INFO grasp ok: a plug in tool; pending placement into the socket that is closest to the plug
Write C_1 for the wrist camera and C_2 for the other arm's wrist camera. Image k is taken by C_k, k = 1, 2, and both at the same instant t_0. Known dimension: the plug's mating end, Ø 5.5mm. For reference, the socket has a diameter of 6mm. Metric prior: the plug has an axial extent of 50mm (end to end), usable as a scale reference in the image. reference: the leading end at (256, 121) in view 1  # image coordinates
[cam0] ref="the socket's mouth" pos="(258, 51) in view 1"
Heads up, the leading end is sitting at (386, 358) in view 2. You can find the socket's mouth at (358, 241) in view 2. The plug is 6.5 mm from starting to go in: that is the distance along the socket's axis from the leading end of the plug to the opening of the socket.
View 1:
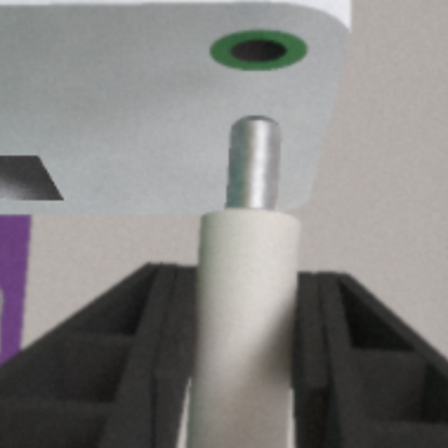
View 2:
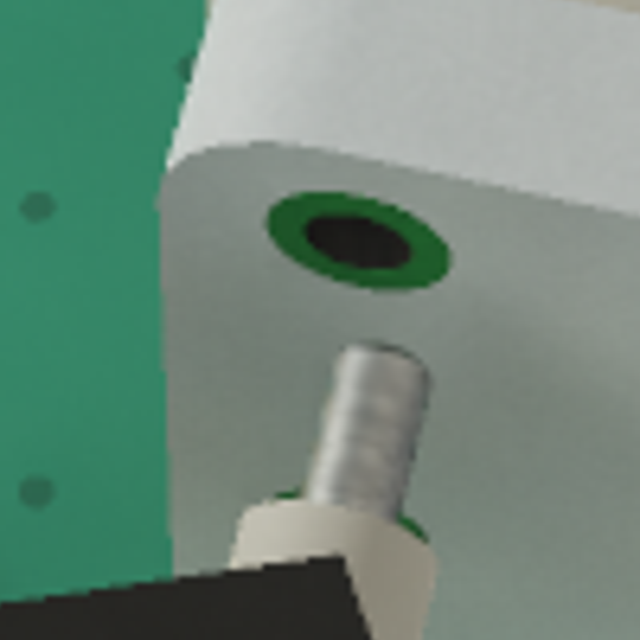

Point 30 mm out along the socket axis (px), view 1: (255, 333)
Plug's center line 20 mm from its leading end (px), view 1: (245, 305)
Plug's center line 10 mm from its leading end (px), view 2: (344, 527)
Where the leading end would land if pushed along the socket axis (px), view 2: (413, 253)
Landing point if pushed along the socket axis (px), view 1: (257, 62)

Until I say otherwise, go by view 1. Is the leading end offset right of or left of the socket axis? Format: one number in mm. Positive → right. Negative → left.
-0.1

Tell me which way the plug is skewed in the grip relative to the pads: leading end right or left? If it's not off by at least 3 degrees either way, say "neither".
neither

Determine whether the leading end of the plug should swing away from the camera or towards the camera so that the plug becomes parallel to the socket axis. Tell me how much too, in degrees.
0 degrees

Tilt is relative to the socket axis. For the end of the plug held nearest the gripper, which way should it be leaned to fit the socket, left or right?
right

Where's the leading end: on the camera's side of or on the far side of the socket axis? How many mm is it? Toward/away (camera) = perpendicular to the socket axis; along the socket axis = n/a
3.1 mm to the far side
